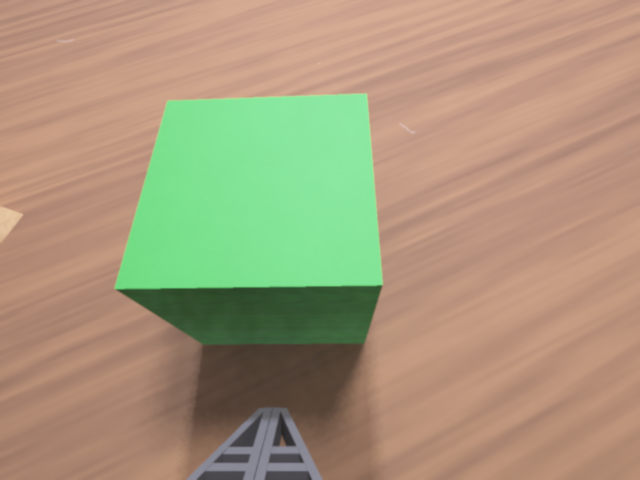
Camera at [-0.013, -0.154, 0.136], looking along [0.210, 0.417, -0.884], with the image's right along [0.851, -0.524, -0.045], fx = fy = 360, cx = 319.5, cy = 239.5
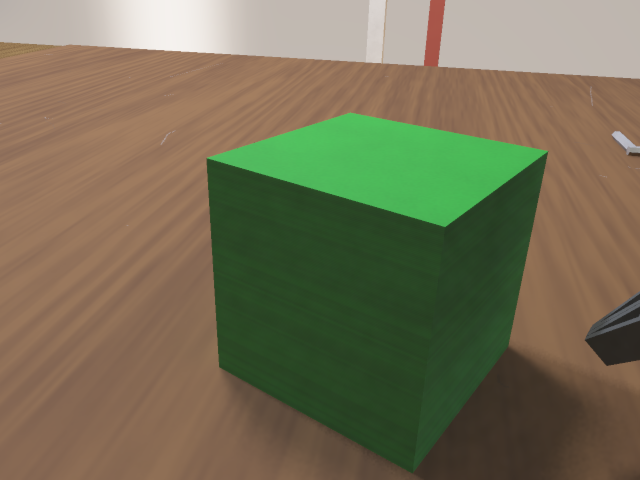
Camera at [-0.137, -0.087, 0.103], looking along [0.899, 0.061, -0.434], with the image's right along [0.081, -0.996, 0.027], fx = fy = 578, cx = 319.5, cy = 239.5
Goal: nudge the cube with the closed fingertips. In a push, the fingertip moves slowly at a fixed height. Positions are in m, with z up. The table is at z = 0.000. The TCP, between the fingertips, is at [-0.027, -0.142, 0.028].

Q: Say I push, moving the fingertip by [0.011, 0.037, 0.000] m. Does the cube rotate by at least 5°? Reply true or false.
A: true

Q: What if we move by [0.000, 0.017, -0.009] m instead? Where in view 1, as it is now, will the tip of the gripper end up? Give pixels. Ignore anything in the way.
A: [252, 369]
